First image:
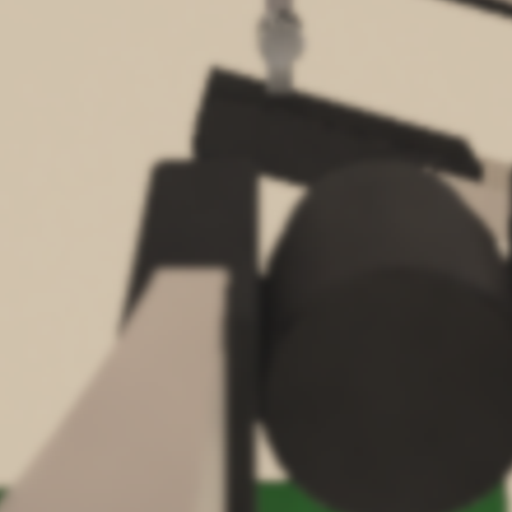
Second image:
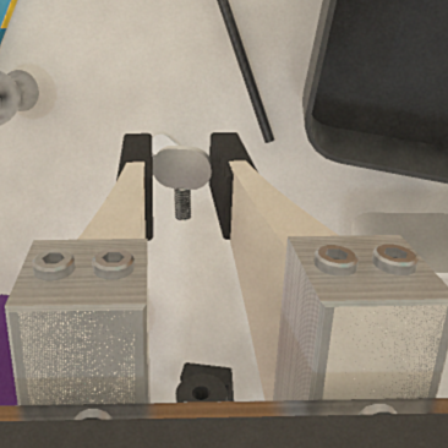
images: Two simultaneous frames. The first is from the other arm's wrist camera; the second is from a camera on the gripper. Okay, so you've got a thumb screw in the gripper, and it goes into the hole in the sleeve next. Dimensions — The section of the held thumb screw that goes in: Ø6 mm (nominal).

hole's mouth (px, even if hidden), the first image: [379, 258]
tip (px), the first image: [281, 45]
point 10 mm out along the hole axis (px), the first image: [375, 223]
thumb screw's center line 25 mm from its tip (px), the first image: [278, 12]
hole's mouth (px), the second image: [201, 392]
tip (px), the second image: [183, 217]
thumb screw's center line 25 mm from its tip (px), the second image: [181, 149]
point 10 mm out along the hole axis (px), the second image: [199, 372]
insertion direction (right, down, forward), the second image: [0.10, 0.93, 0.35]
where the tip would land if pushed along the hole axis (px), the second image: [198, 374]
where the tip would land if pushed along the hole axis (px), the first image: [282, 228]

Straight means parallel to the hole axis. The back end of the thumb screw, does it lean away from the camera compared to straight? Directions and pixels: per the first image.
Yes

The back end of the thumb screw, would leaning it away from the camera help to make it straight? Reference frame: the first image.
No

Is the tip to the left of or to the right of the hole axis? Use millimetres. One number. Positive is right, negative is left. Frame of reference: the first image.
-8.9

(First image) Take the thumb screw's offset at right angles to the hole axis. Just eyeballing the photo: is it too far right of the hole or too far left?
It's too far left.

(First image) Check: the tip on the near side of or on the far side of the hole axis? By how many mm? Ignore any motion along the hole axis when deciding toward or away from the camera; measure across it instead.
near side, 3.7 mm

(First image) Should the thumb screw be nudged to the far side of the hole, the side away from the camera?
Yes
